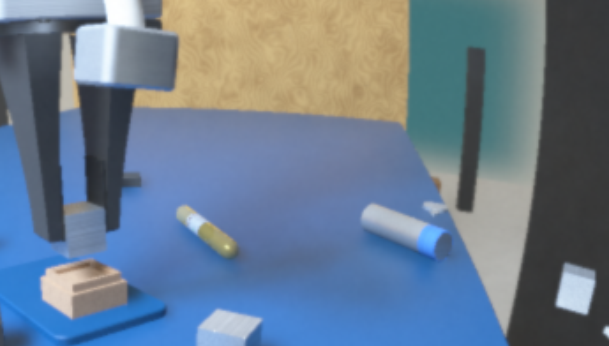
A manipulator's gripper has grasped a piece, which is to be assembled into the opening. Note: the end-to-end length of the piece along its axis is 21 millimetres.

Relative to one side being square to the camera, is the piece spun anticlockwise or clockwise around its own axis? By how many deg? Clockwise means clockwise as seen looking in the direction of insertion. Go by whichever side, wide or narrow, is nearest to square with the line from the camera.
Anticlockwise, 25°
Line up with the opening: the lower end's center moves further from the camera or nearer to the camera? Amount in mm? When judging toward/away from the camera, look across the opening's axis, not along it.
Hard to tell from this view: probably between 5 mm nearer and 6 mm further. A closer look or another angle would help.
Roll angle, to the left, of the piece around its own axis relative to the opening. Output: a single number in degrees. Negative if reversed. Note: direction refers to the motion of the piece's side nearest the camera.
4
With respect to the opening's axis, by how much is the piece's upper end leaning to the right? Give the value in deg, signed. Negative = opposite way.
-1
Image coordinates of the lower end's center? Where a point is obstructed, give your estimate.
x=78, y=249
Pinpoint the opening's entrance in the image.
x=82, y=270
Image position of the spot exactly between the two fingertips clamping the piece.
x=77, y=233
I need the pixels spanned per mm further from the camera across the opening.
0.7
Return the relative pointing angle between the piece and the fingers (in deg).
1°
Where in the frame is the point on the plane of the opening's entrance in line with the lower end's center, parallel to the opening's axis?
x=79, y=270
